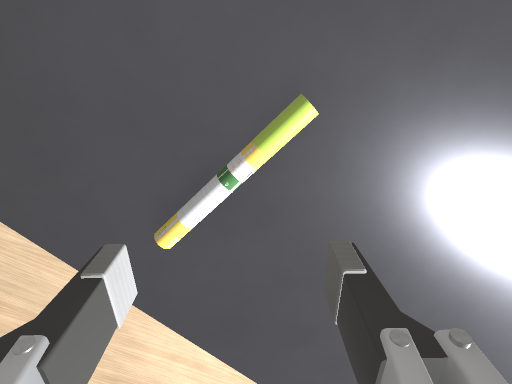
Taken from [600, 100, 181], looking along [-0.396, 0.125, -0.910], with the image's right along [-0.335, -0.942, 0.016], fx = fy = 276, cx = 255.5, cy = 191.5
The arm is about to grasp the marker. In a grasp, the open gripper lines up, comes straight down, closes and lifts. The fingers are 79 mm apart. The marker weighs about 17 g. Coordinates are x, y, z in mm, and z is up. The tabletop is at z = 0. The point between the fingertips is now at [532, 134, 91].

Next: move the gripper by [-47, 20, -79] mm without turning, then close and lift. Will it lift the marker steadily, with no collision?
No

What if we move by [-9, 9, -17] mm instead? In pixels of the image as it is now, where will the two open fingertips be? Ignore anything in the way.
[138, 266] and [302, 263]

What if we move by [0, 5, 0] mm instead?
[121, 273] and [313, 270]

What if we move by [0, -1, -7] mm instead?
[140, 259] and [324, 255]

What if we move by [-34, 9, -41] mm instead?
[174, 271] and [307, 268]

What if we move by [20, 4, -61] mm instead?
[149, 175] and [285, 174]

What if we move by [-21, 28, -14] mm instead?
[114, 298] and [273, 295]

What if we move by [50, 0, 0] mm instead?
[56, 158] and [290, 155]
